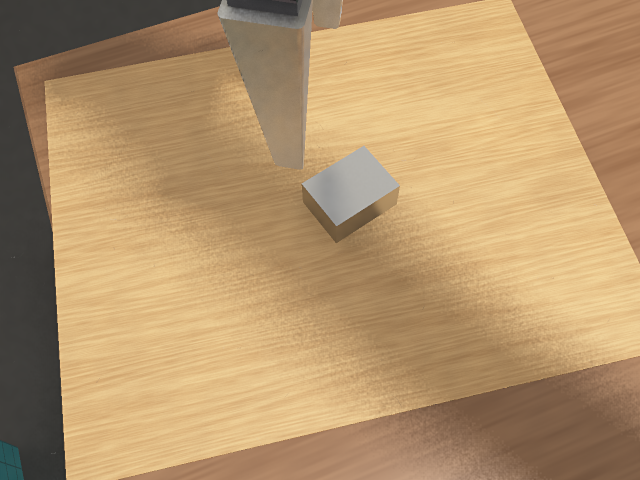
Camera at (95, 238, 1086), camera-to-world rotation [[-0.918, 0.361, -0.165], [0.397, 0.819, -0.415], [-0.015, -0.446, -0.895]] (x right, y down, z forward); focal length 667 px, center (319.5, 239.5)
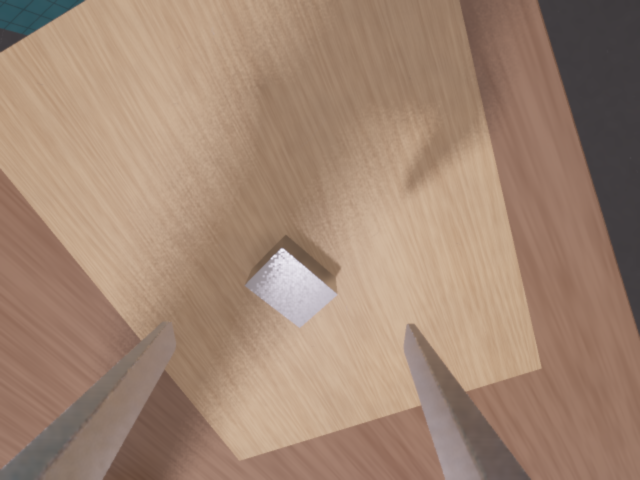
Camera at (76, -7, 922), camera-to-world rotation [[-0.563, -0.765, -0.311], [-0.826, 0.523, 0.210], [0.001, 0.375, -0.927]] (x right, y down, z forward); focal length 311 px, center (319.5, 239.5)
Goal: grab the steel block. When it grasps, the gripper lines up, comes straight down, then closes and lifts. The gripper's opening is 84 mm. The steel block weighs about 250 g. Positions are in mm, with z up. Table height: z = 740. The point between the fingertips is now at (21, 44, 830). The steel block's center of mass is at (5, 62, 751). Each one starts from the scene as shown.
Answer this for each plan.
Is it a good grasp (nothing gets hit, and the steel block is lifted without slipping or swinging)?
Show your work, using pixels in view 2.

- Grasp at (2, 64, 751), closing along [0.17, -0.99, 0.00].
Open fingertips: (249, 324) and (342, 243)
Their height above the table: 11 mm
Way in: clear.
The fingers overlap it by 10 mm from their tips.
Width at the pads: 33 mm
Once gripped, the pads press on it head-on.
Weight: about 250 g
Center of mass: (292, 281), 2 mm horizontally from the middle of where it's gripped
The pads can hold that.
Answer: Yes

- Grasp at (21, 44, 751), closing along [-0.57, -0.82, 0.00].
Open fingertips: (231, 247) and (371, 248)
Their height above the table: 11 mm
Way in: clear.
The fingers overlap it by 10 mm from their tips.
They meet a corner or a slope.
That's too steep for friction to hold.
Answer: No

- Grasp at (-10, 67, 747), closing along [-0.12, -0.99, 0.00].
Open fingertips: (246, 323) and (358, 272)
Their height above the table: 7 mm
Way in: clear.
The fingers overlap it by 14 mm from their tips.
Width at the pads: 36 mm
Once gripped, the pads press on it about 5° from head-on.
Weight: about 250 g
Center of mass: (292, 281), 17 mm horizontally from the middle of where it's gripped
The pads can hold that.
Answer: Yes

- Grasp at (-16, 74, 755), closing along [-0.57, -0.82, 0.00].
Open fingertips: (231, 316) and (361, 317)
Their height above the table: 15 mm
Way in: clear.
The fingers overlap it by 7 mm from their tips.
They meet a corner or a slope.
That's too steep for friction to hold.
Answer: No

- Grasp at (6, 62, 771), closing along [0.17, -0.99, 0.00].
Open fingertips: (240, 339) and (343, 250)
Their height above the table: 31 mm
Way in: clear.
Between the pads: nothing. They close 10 mm short of it.
Answer: No
